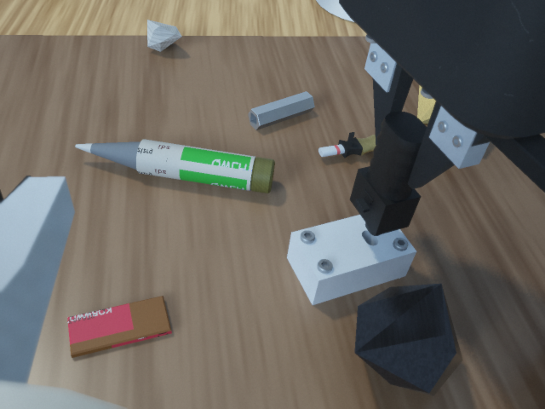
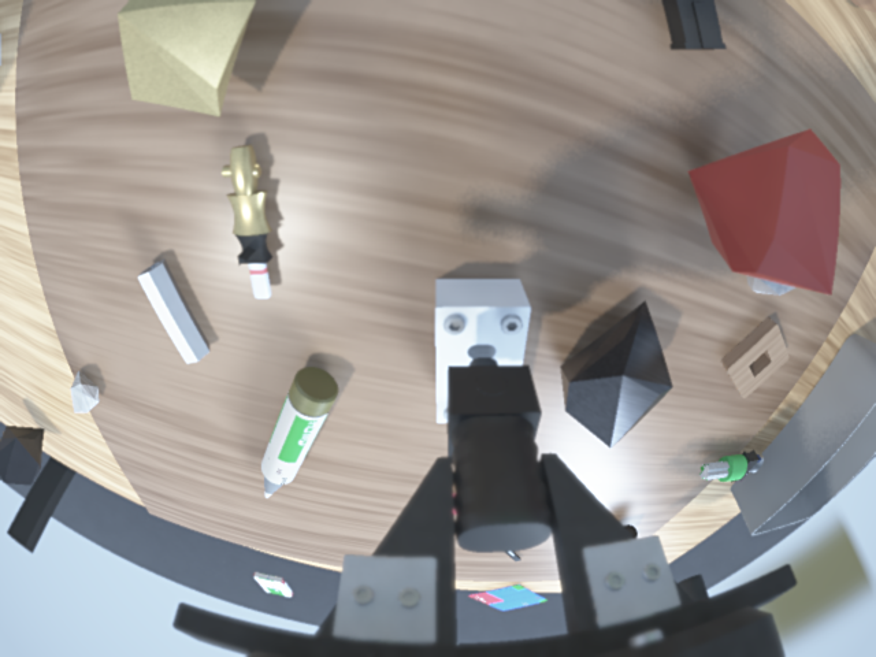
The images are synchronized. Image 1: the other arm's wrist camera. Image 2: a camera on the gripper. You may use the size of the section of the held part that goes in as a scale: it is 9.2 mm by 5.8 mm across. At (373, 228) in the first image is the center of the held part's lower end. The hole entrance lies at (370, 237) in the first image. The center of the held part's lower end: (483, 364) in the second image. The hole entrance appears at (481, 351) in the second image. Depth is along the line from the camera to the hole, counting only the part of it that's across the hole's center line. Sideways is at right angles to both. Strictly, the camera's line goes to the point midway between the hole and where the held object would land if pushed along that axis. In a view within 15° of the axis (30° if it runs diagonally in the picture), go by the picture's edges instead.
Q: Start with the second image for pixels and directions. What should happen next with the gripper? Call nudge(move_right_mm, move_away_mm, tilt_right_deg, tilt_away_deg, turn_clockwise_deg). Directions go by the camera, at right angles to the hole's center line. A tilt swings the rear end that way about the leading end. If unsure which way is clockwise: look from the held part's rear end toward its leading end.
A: nudge(0.0, 0.0, 0, 0, 0)

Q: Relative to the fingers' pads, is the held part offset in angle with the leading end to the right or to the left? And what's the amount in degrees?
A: 0°
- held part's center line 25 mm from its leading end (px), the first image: (386, 188)
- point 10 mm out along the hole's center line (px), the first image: (375, 223)
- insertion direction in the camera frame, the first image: [-0.09, 0.70, 0.71]
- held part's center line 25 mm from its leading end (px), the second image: (491, 425)
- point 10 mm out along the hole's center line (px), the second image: (484, 372)
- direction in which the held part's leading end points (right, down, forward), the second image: [0.00, -0.56, 0.83]
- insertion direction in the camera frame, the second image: [0.00, -0.56, 0.83]
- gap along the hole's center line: 0.6 cm
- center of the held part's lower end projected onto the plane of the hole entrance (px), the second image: (481, 352)
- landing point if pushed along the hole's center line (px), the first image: (370, 237)
